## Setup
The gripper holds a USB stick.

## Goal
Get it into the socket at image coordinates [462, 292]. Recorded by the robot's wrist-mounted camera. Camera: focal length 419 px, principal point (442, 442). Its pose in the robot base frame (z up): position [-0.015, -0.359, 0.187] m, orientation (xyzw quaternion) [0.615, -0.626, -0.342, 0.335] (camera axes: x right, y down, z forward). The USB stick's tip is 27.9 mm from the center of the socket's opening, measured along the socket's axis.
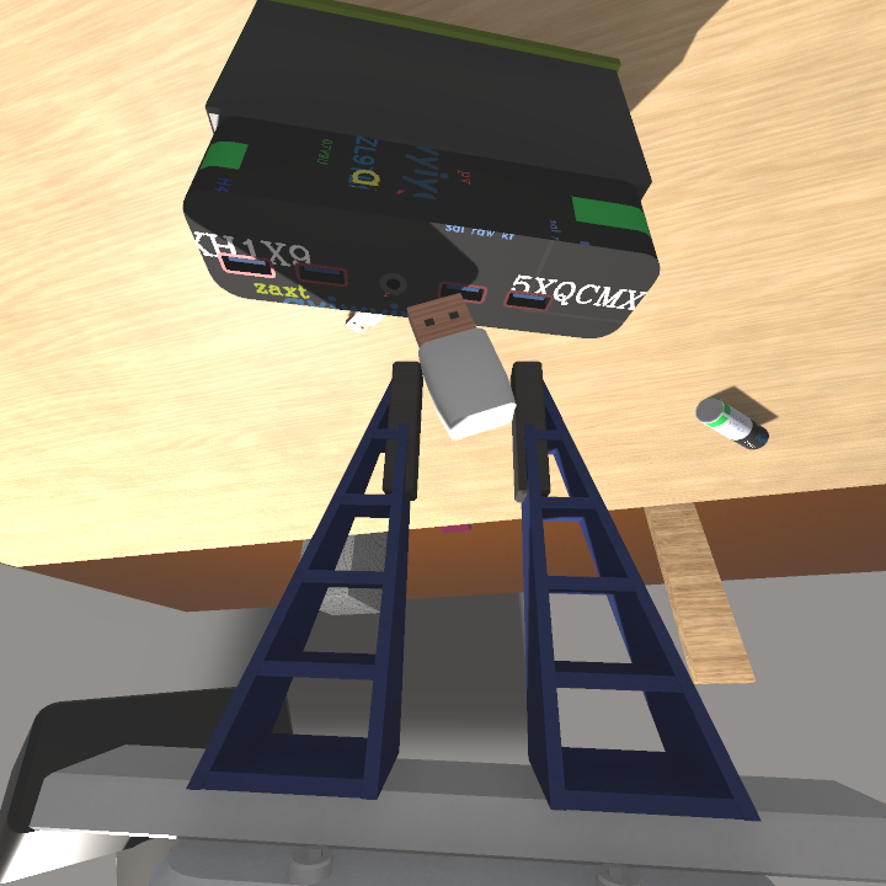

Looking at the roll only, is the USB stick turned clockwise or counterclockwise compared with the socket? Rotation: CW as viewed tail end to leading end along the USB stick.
Counterclockwise
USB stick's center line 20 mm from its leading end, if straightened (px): (431, 384)
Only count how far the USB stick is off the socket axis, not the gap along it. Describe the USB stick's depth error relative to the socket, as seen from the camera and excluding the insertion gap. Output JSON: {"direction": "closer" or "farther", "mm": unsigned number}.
{"direction": "closer", "mm": 22.9}
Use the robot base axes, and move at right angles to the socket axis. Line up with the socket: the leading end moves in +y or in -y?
-y
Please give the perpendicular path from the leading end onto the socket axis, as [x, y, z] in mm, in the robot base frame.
[-22.8, -6.6, -2.5]
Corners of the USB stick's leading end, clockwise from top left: (406, 306), (460, 291), (460, 307), (408, 321)
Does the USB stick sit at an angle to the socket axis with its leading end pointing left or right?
Left
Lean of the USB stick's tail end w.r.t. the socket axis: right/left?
Right
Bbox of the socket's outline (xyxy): [440, 283, 484, 301]
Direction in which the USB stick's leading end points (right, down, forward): [-0.31, -0.85, 0.43]
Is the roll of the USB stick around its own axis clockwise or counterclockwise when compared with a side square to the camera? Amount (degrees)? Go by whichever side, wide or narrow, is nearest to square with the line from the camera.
13° clockwise
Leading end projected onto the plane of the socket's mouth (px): (437, 221)
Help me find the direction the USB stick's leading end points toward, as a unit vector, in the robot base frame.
[0.11, 0.31, -0.95]
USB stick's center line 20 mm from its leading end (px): (464, 379)
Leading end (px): (434, 307)
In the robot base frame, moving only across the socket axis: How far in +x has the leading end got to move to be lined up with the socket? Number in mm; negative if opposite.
-22.8
